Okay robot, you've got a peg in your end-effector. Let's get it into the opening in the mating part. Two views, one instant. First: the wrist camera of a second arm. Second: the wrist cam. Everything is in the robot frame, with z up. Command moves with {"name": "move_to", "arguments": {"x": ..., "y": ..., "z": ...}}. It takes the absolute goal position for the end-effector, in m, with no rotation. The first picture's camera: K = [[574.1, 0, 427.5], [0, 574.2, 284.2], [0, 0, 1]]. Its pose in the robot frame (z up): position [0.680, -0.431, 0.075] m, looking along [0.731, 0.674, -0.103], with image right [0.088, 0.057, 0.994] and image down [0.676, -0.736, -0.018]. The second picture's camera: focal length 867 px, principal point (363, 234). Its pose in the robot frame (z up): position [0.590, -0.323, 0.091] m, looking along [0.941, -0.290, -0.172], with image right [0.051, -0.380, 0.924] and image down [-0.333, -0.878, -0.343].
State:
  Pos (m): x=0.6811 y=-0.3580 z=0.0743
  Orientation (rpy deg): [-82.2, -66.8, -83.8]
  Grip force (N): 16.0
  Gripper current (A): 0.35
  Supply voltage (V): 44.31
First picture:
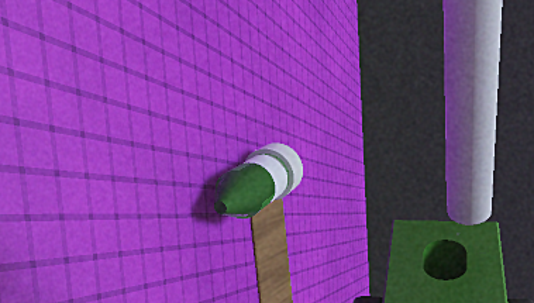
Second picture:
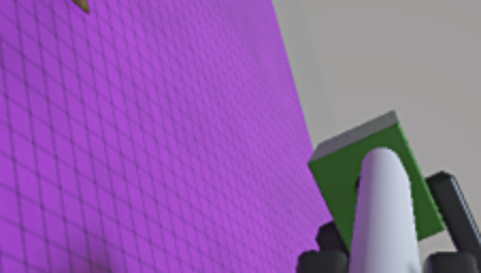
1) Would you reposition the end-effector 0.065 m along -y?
{"name": "move_to", "arguments": {"x": 0.6811, "y": -0.4230, "z": 0.0743}}
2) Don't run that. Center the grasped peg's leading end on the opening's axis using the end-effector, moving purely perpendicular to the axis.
{"name": "move_to", "arguments": {"x": 0.6803, "y": -0.3622, "z": 0.0710}}
